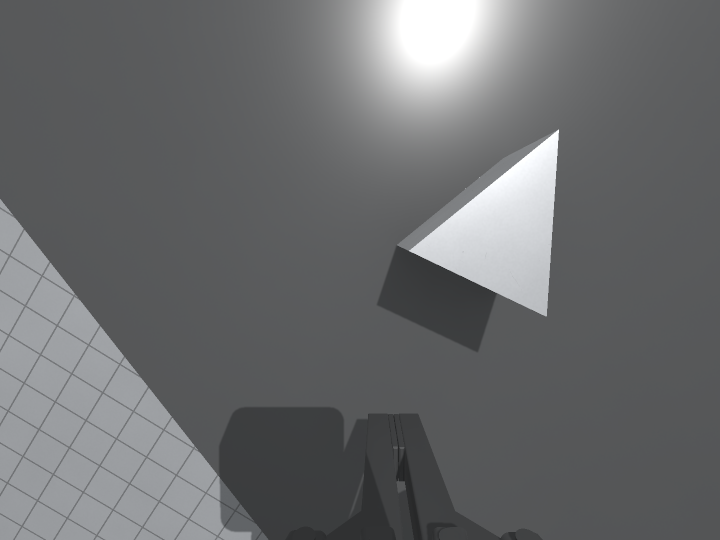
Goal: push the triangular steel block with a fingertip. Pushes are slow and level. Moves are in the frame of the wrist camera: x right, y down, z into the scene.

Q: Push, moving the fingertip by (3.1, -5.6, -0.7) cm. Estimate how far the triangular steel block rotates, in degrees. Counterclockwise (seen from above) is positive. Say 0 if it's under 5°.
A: 26
